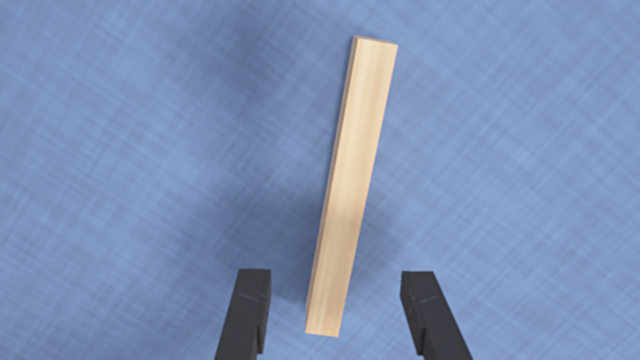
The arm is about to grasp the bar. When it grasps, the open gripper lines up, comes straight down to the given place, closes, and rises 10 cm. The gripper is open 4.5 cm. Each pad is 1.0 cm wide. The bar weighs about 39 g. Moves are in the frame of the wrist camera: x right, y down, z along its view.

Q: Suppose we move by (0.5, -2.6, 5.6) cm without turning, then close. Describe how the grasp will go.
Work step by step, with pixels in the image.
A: Open fingertips: (293, 201) and (391, 203)
Their height above the table: 3.2 cm
Way in: clear.
Between the pads: nothing. They close 0.6 cm short of it.
Answer: The fingers miss it, and close on air.

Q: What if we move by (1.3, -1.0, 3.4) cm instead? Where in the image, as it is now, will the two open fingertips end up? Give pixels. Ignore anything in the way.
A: (311, 240) and (419, 242)

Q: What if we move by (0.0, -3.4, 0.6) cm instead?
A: (273, 182) and (397, 184)

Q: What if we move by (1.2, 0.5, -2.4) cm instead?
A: (303, 313) and (451, 315)

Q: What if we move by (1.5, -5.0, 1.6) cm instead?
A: (315, 142) and (433, 144)

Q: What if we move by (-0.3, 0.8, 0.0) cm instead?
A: (264, 303) and (392, 305)

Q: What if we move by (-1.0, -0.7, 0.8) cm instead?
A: (245, 257) and (368, 259)

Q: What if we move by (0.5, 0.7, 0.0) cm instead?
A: (285, 300) and (413, 302)

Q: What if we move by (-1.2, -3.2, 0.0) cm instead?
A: (238, 190) and (367, 192)
